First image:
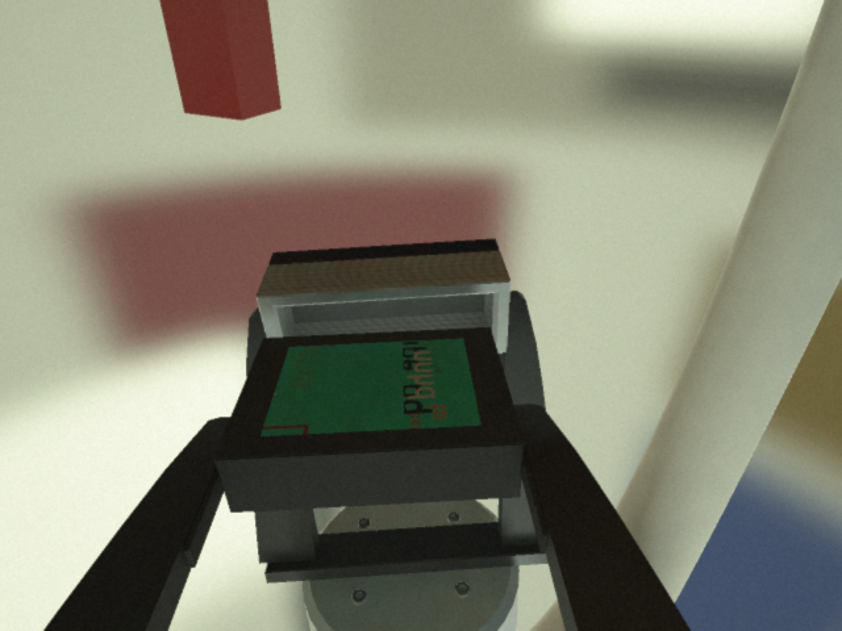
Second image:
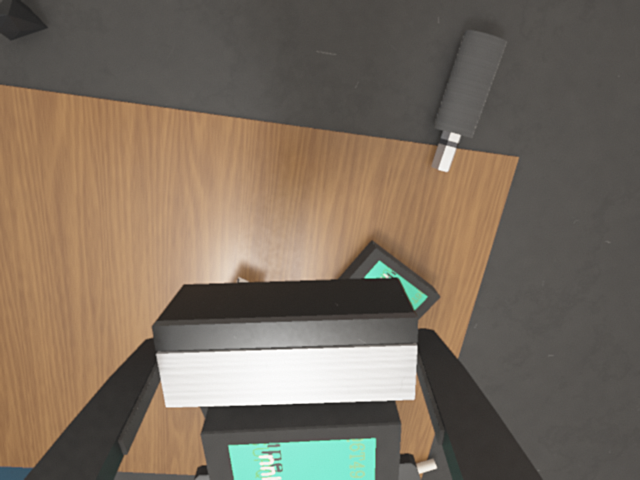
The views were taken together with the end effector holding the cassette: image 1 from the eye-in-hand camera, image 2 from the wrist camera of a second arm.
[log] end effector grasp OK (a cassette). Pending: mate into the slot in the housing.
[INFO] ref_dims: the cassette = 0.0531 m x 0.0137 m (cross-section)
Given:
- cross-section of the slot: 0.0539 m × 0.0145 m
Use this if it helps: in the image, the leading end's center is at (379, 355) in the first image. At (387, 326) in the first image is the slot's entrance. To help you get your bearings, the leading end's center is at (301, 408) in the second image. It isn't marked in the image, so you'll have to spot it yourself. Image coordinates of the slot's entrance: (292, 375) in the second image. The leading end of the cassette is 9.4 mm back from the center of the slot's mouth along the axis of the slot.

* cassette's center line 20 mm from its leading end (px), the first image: (376, 409)
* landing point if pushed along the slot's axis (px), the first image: (380, 332)
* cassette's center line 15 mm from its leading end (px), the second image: (304, 446)
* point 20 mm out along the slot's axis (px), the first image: (386, 379)
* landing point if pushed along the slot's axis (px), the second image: (299, 379)
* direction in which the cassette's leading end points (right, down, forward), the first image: [-0.04, -0.49, 0.87]
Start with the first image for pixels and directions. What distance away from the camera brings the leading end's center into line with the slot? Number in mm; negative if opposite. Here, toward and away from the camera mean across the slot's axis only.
-1.9
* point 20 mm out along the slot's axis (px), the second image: (296, 434)
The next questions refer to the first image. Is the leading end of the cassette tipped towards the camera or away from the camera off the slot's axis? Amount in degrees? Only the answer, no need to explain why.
away, 5°
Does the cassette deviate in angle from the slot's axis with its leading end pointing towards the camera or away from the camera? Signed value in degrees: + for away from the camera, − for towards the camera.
+5
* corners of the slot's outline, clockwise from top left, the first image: (275, 309), (494, 295), (492, 342), (286, 355)
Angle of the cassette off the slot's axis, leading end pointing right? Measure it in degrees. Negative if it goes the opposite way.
+1
